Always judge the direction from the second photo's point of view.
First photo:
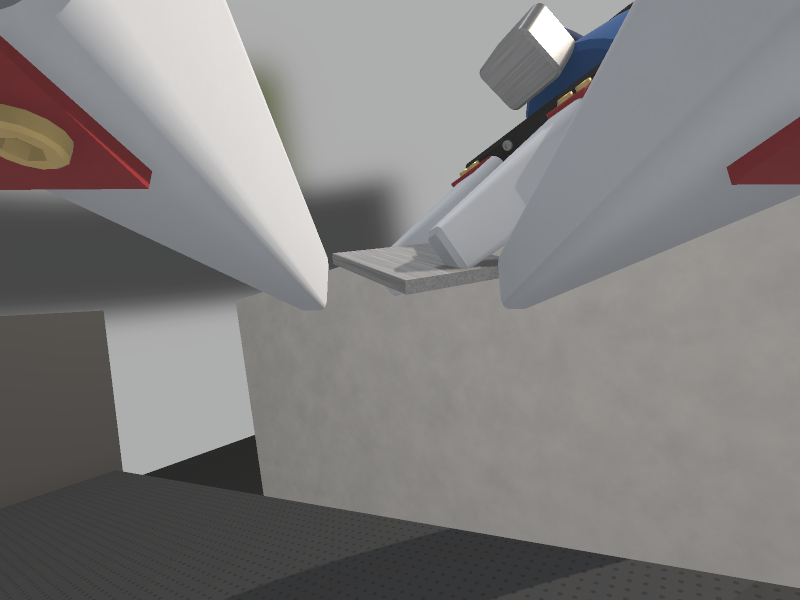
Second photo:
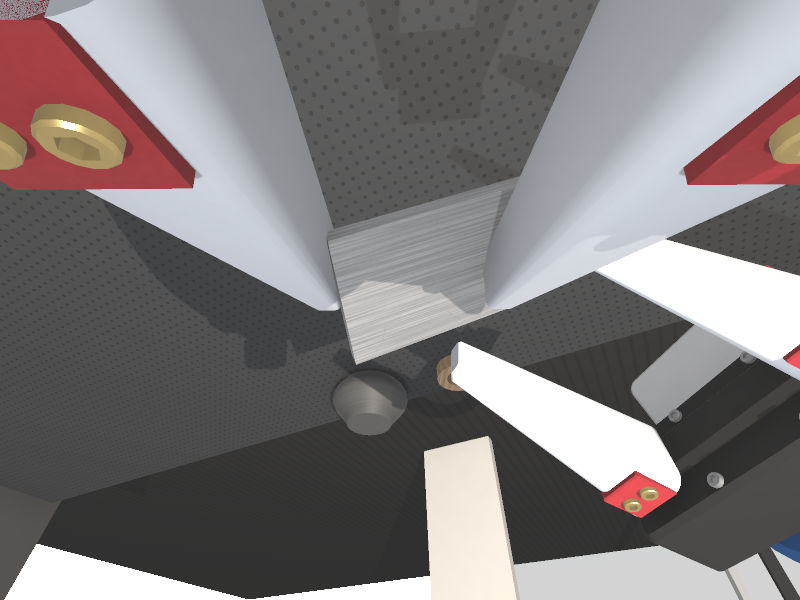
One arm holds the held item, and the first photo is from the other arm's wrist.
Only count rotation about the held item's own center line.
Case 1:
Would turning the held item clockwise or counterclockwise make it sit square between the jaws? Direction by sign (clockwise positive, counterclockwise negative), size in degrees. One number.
22
